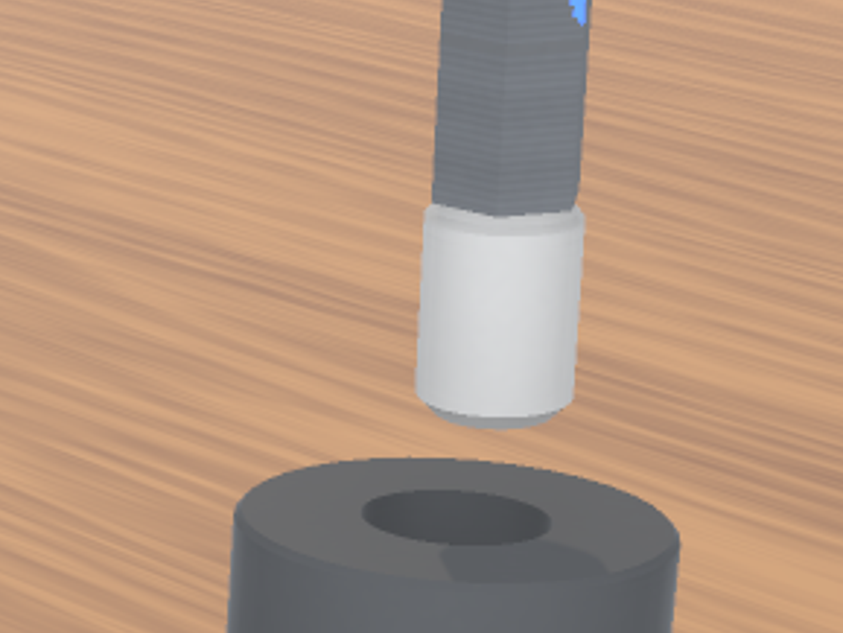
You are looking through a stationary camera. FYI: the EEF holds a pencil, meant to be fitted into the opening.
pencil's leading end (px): (493,410)
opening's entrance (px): (456,517)
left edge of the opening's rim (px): (360,510)
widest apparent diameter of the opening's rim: 192 px
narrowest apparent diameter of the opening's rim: 54 px
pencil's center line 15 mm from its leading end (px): (509,136)
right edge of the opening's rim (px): (552,523)
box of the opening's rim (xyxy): [360, 489, 552, 545]
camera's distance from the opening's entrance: 22.3 cm
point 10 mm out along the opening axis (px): (470,336)
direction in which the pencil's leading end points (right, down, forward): [0.01, 0.91, 0.42]
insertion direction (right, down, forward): [-0.02, 0.93, 0.37]
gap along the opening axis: 5.5 mm
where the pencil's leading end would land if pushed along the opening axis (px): (484,509)
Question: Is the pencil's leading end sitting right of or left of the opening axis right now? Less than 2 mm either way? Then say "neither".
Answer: neither
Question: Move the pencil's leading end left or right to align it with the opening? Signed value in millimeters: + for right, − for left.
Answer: -1.5
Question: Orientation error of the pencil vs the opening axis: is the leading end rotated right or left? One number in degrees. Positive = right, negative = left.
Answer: 1
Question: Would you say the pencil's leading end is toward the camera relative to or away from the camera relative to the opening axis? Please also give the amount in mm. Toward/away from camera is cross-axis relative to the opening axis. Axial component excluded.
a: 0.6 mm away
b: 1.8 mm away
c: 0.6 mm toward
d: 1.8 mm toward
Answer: b
